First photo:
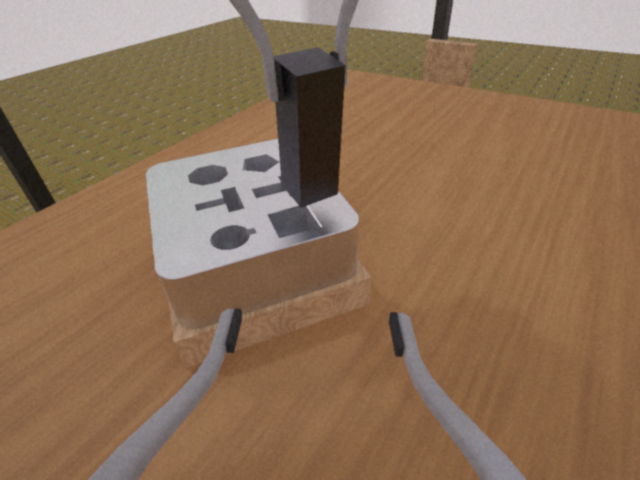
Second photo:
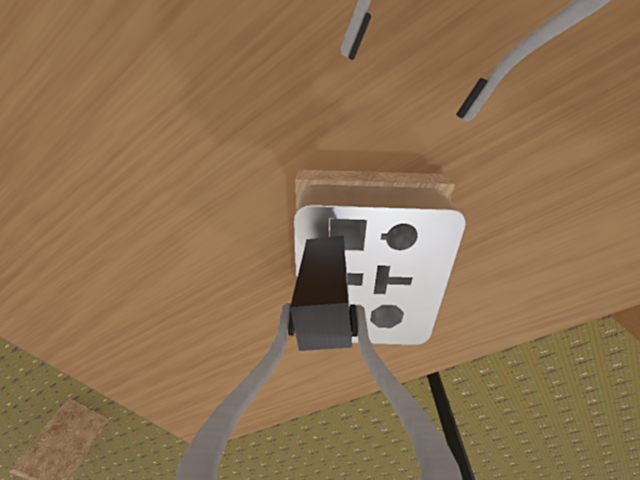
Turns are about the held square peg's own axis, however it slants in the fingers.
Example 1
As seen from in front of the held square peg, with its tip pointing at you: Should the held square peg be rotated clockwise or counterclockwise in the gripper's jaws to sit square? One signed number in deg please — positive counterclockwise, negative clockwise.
8
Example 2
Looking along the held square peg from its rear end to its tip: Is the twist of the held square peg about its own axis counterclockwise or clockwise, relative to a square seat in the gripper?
Counterclockwise
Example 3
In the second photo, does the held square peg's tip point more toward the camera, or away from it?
Away
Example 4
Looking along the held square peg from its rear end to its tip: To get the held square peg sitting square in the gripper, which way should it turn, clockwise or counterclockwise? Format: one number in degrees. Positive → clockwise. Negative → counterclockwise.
8
